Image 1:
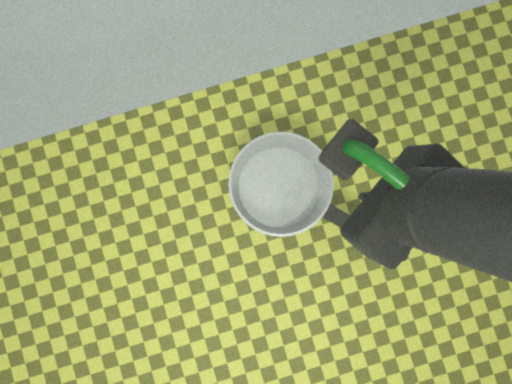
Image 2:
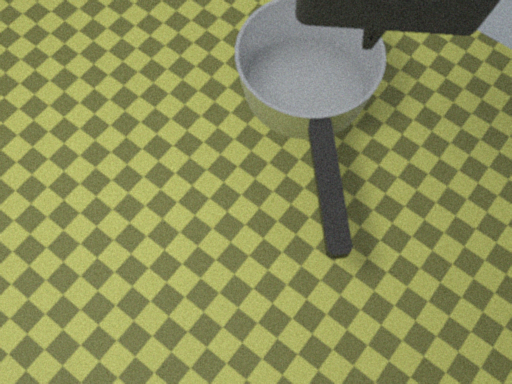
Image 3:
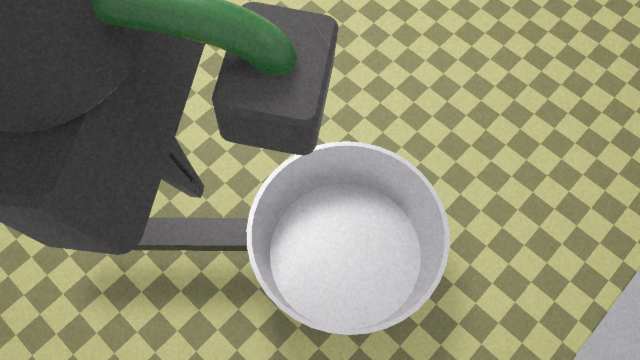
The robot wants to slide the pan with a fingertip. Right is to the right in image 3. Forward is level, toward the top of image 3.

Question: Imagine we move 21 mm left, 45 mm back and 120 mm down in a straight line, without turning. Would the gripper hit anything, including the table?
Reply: No
